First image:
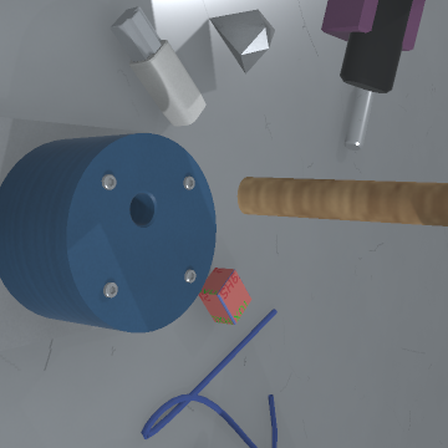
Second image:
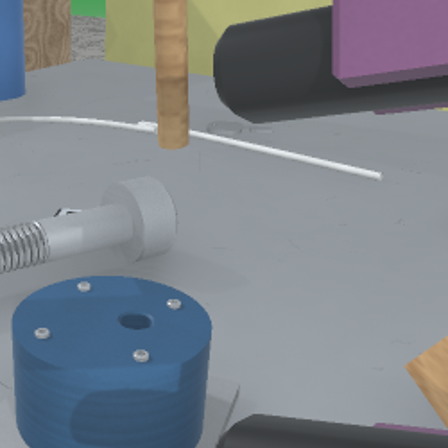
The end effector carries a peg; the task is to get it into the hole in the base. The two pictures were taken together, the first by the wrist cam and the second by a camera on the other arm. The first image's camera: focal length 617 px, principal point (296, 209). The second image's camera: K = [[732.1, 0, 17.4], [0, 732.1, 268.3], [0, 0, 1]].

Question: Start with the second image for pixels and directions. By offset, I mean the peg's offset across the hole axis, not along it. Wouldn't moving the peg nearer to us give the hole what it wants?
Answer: Yes

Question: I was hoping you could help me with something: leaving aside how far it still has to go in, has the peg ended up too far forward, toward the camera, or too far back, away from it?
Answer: back

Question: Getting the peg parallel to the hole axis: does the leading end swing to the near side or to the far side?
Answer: near side

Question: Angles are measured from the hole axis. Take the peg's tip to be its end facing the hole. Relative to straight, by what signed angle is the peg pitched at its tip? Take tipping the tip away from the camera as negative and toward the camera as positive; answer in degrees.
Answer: -7°

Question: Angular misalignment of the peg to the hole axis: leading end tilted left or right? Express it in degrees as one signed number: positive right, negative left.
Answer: +4
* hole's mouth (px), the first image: (144, 209)
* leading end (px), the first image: (247, 195)
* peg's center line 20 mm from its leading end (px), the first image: (327, 199)
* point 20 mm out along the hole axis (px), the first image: (194, 210)
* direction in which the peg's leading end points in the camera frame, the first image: [-0.90, -0.05, 0.43]
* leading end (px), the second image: (173, 143)
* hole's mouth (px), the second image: (135, 320)
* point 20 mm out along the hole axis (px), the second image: (138, 259)
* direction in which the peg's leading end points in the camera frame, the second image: [0.13, 0.84, 0.52]
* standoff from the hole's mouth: 0.050 m
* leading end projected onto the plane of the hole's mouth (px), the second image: (164, 299)
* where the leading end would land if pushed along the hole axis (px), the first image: (100, 195)
